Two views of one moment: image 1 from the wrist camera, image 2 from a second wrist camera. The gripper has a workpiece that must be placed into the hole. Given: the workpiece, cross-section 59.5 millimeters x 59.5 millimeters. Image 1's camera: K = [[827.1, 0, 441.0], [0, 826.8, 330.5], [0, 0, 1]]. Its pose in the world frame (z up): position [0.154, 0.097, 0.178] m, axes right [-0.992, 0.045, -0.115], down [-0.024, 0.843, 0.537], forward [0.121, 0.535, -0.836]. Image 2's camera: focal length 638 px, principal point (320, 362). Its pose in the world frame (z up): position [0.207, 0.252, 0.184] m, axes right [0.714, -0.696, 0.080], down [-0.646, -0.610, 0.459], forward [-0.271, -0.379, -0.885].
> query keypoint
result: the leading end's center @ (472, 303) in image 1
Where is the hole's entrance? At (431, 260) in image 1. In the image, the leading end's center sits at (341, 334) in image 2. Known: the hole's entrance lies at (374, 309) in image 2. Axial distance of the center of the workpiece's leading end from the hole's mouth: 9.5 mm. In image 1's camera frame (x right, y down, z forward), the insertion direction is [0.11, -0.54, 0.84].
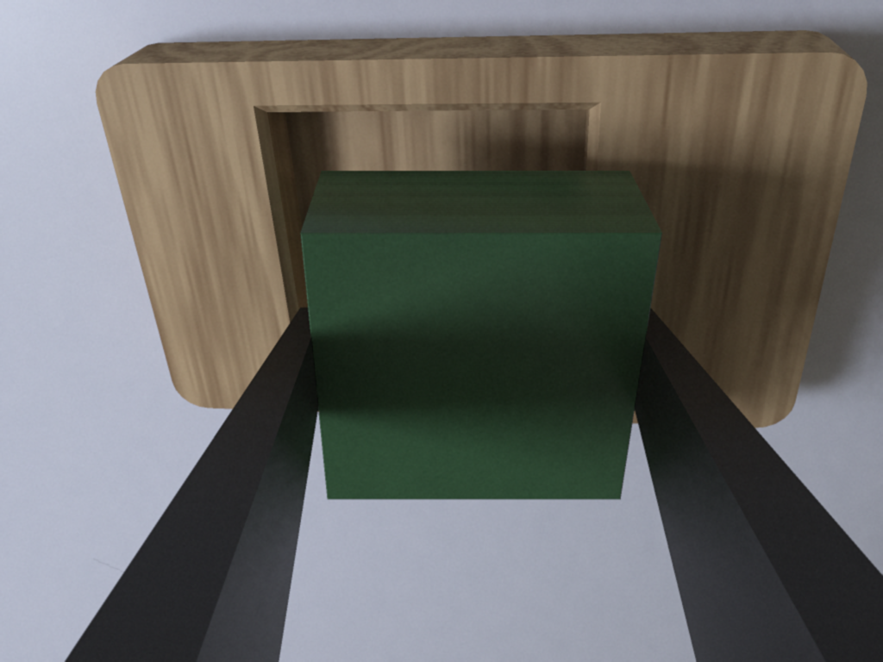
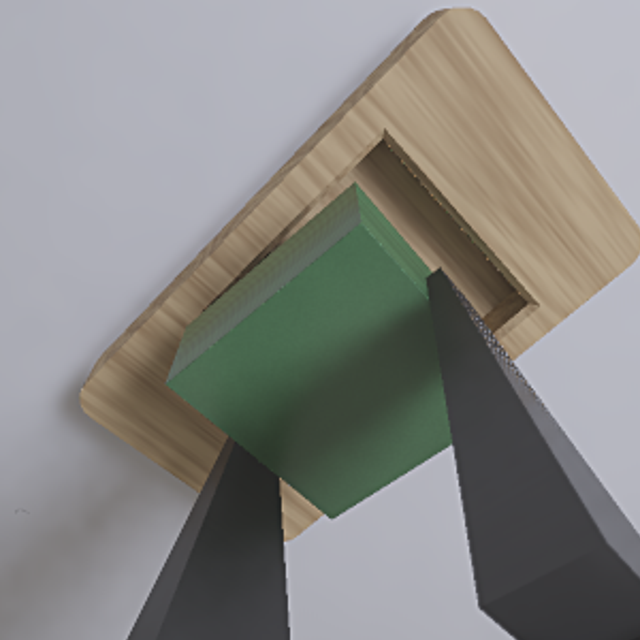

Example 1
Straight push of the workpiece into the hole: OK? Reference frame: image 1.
Not yet. Tilt the workpiece's rear end 6° to the left, pivoting on its leading end. Roll it 3° anticlockwise, as seen from its rear end. Shift the workpiece 10.6 mm to the left and 2.9 mm toward the viewer. Then push it straight in.
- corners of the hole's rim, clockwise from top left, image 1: (264, 115), (589, 112), (575, 384), (306, 376)
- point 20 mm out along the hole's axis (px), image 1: (419, 306)
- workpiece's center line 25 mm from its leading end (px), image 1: (476, 370)
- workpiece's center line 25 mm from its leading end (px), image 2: (343, 385)
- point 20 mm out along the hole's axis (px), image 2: (386, 339)
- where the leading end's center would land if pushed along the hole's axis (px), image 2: (337, 320)
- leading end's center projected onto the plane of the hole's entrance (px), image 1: (476, 281)
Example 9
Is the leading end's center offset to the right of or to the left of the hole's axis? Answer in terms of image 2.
left
